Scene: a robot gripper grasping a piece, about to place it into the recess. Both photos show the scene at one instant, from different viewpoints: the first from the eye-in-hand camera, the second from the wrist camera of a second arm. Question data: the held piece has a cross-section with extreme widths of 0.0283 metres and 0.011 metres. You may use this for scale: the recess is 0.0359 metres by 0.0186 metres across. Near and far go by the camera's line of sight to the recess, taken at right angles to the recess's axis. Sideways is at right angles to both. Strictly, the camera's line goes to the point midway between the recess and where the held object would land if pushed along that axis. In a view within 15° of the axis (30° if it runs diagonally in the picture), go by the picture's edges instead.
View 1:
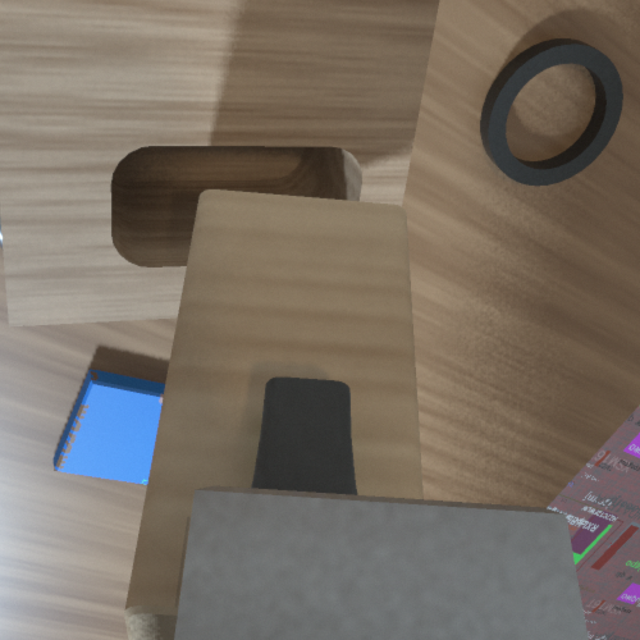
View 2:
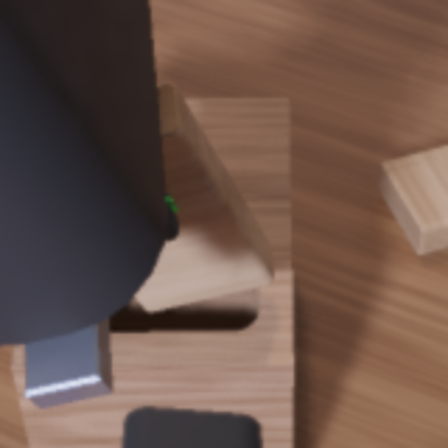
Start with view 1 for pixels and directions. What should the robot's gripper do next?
Tilt the piece's back end 21° right and 6° towards the camera, pivoting on its tip. Twist it 4° clockwise, as seen from its back end. Move the piece 7 mm left and 3 mm towards the camera. Then push it straight in.
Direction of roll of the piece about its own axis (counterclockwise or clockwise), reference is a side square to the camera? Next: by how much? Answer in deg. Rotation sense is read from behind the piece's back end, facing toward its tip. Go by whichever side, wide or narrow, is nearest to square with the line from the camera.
Clockwise, 1°
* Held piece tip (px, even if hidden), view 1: (301, 225)
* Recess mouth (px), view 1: (240, 207)
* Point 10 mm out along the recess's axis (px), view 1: (255, 240)
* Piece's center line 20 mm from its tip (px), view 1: (295, 331)
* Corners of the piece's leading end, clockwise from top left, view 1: (203, 188), (404, 205), (393, 258), (203, 243)
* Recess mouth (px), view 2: (173, 298)
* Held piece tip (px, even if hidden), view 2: (207, 276)
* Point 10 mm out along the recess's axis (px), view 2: (170, 266)
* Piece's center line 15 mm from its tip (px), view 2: (184, 243)
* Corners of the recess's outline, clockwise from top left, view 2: (91, 266), (259, 265), (258, 331), (85, 332)
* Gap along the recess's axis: 6 mm
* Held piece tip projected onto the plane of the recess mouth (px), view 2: (208, 297)
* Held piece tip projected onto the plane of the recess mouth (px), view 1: (290, 204)
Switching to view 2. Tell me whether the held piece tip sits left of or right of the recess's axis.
Right
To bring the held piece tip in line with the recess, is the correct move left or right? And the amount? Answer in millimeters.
Left, 7 mm
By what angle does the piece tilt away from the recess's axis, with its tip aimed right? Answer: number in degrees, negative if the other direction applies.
+17
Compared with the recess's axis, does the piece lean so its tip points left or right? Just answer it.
Right
